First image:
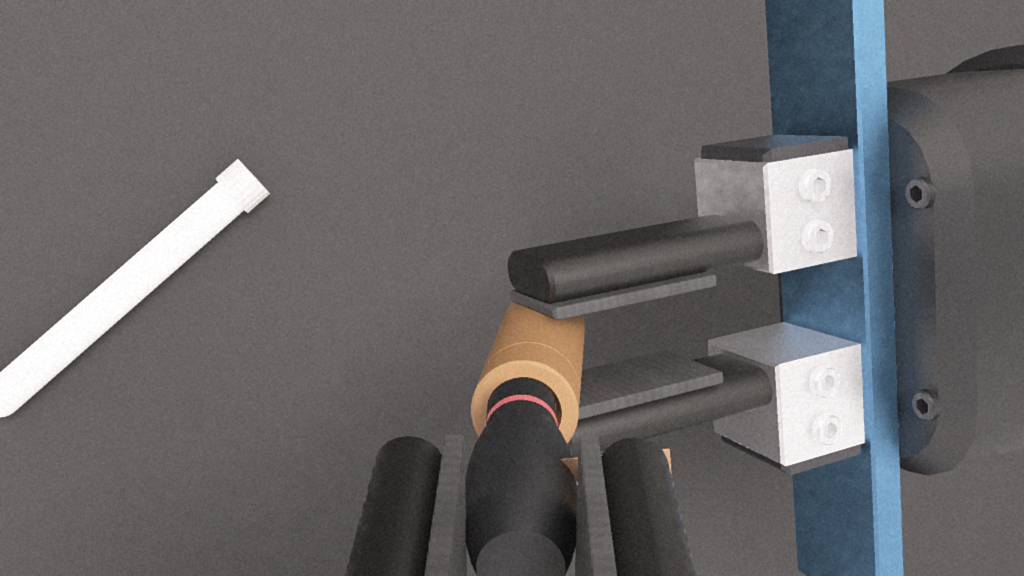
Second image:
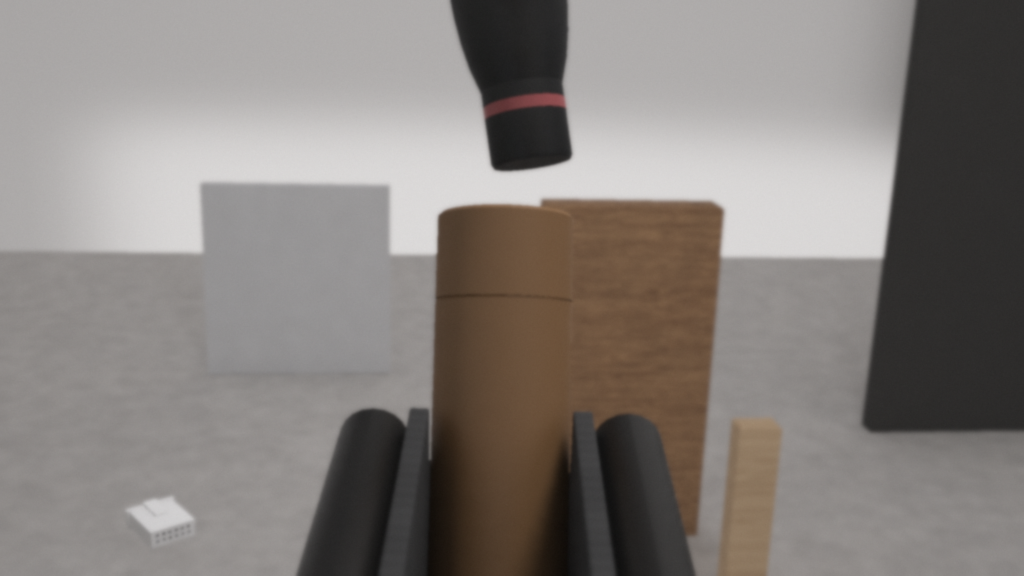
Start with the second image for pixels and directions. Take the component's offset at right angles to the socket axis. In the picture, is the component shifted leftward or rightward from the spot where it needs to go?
It's shifted rightward.
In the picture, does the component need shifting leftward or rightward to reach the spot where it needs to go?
It needs shifting leftward.
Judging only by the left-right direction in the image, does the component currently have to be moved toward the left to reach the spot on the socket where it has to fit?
Yes
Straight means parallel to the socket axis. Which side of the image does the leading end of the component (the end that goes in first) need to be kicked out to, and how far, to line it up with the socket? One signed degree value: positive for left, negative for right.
9°
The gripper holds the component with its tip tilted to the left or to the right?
The tip is tilted to the right.
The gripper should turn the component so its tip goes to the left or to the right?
So the tip goes to the left.
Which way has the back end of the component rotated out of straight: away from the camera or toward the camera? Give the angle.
Toward the camera, 4°
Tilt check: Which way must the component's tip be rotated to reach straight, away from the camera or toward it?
The tip must be rotated 4° toward the camera.
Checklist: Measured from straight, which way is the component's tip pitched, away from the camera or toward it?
The tip is pitched 4° away from the camera.
